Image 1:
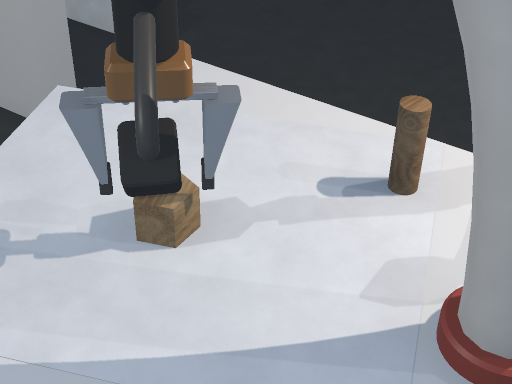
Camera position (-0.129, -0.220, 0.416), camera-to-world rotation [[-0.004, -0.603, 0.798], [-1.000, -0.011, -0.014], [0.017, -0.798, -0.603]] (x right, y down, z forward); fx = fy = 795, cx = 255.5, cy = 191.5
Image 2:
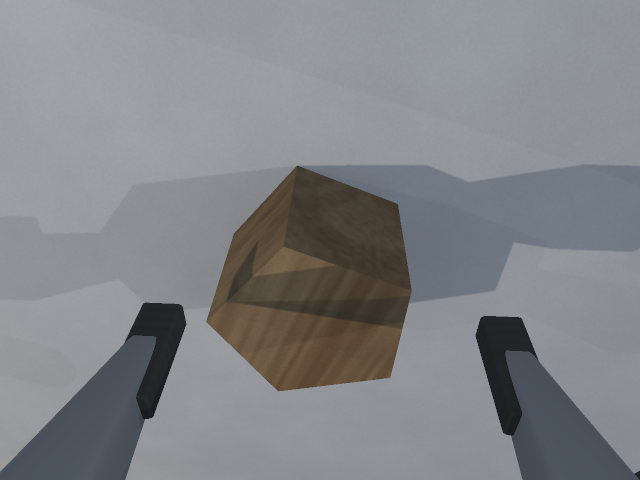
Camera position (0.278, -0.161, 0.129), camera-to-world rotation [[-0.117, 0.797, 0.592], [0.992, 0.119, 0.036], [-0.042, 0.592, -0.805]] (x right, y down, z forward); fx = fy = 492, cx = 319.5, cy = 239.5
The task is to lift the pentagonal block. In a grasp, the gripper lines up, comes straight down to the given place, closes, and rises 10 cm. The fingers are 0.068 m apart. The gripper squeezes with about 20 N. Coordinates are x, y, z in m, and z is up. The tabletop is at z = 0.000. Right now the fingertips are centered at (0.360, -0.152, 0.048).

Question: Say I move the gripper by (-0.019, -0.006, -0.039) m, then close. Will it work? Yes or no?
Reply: No

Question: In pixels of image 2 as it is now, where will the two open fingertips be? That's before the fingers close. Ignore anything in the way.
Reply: (195, 162) and (444, 170)

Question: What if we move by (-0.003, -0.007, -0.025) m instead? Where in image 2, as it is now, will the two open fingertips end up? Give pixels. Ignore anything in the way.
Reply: (184, 238) and (435, 247)

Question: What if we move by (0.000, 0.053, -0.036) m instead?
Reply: (396, 249) and (628, 257)
